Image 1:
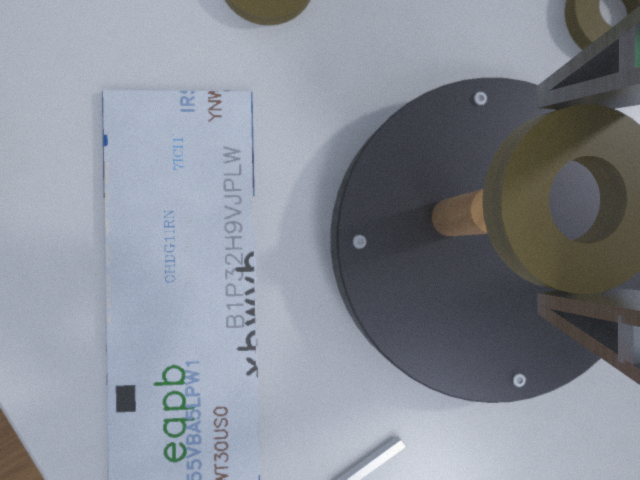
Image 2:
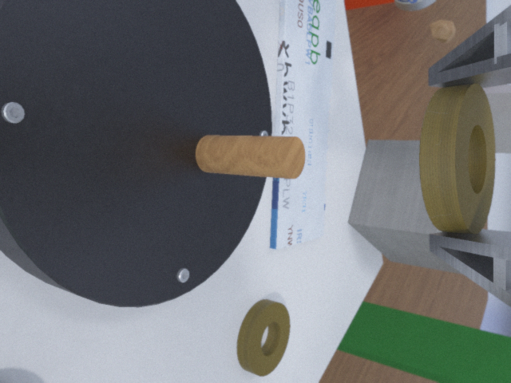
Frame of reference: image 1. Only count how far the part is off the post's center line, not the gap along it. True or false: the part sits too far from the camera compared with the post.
False
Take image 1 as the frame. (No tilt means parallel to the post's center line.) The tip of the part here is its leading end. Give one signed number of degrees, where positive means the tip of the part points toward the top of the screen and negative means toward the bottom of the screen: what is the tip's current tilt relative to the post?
5
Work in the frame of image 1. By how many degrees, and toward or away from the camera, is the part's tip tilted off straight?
4 degrees, toward the camera.
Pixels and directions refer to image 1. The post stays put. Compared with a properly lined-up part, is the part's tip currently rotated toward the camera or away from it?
The tip is rotated 4° toward the camera.
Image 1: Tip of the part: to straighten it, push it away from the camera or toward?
Away
